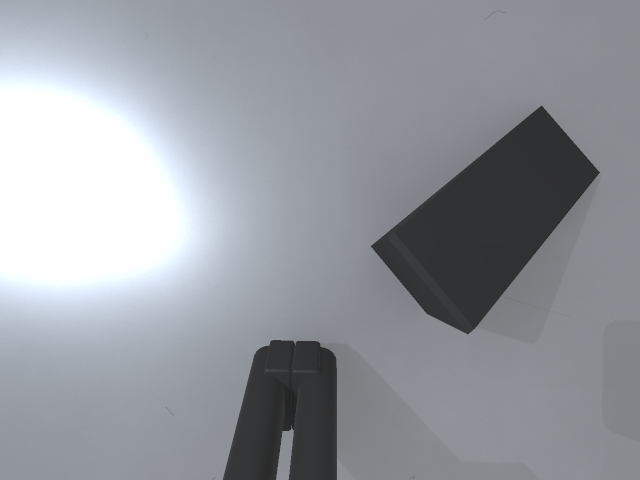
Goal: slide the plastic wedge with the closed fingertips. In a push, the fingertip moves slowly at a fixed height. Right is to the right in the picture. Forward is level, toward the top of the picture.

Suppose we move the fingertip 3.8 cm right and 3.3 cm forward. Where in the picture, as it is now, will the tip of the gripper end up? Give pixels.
(420, 259)

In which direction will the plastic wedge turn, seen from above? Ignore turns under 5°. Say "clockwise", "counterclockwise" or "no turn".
no turn
